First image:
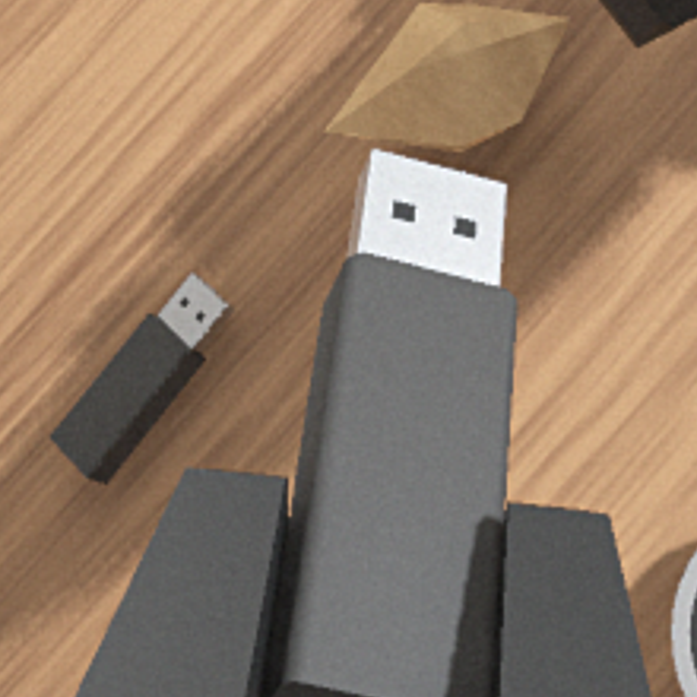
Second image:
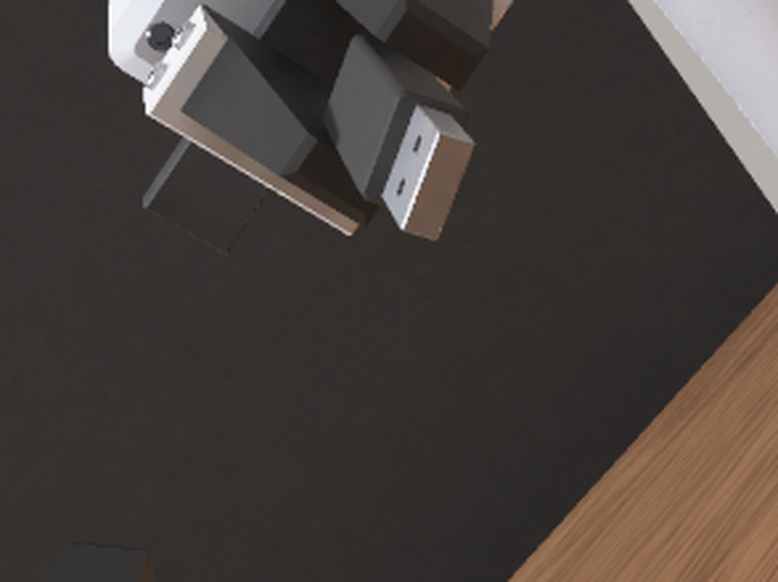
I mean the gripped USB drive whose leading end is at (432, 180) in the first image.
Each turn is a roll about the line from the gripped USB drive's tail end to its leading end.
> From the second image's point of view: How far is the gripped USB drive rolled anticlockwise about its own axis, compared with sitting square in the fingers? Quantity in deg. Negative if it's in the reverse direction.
14.2
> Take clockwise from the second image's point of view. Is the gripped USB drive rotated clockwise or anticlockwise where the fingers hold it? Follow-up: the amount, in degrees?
14.2 degrees anticlockwise
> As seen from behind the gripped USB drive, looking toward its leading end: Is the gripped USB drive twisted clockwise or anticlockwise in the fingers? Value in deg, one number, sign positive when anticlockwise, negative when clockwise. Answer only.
-14.2
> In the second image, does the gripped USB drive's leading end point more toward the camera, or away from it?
Toward
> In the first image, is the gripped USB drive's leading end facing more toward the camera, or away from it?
Away
